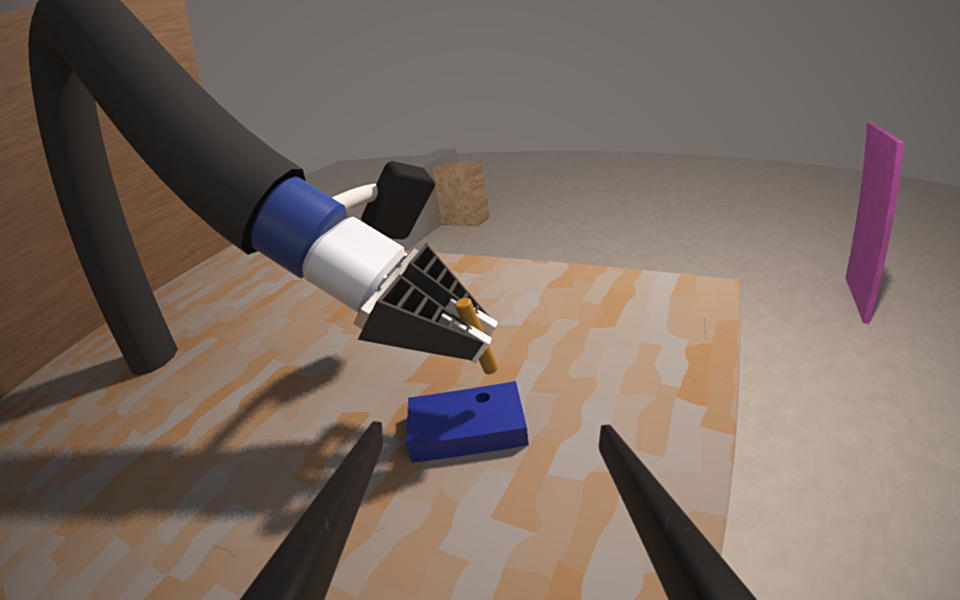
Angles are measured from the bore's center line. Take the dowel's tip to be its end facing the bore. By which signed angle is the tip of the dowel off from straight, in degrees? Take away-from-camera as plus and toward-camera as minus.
+4.0°

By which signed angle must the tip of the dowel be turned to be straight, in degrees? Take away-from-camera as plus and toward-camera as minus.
-4.0°

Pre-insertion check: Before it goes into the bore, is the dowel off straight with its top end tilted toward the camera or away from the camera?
Its top end is tilted 4.0° toward the camera.

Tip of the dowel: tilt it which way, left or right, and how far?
11.0° to the left

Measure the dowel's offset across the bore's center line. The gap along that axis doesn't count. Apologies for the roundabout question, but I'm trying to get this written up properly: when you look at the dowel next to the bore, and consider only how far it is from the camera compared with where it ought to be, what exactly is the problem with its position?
It's too close to the camera

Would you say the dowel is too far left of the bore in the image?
No

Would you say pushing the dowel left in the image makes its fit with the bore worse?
No

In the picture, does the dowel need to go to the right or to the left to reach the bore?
It needs to go to the left.
